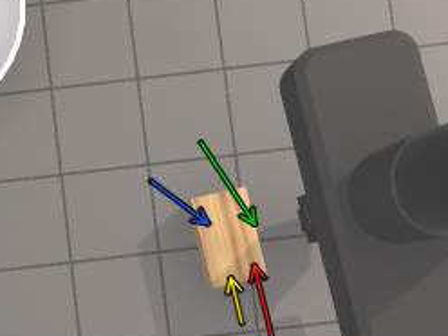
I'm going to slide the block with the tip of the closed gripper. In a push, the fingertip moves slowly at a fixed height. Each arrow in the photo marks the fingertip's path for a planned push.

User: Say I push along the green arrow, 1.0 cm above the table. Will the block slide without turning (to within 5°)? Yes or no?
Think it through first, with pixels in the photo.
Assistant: The push goes from (200, 142) to (254, 224).
In the photo, it goes mostly down.
The center of mass is at (226, 238).
The push's line passes right of the center of mass.
Pushing down, right of the center of mass, turns it clockwise.
Answer: No
